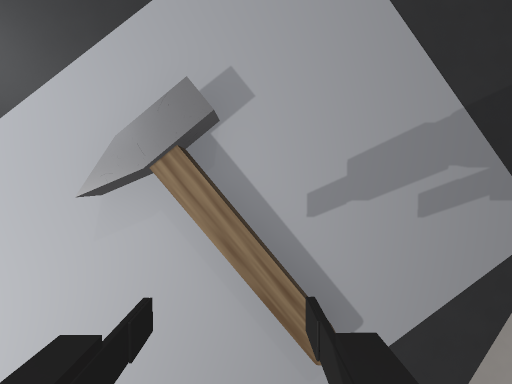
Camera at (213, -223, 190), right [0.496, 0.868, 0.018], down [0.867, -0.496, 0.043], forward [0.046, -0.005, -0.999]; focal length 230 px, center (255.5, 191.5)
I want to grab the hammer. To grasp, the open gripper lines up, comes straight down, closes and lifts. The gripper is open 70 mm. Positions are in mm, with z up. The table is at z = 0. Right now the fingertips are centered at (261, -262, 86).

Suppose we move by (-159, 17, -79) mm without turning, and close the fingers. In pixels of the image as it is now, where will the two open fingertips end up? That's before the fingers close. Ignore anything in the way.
(109, 69) and (201, 70)

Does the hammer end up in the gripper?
No

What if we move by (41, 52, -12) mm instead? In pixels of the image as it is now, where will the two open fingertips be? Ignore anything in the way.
(291, 317) and (424, 316)

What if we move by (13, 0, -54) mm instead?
(196, 285) and (296, 285)

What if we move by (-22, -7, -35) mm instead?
(149, 256) and (264, 256)

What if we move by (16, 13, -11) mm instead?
(200, 315) and (337, 314)
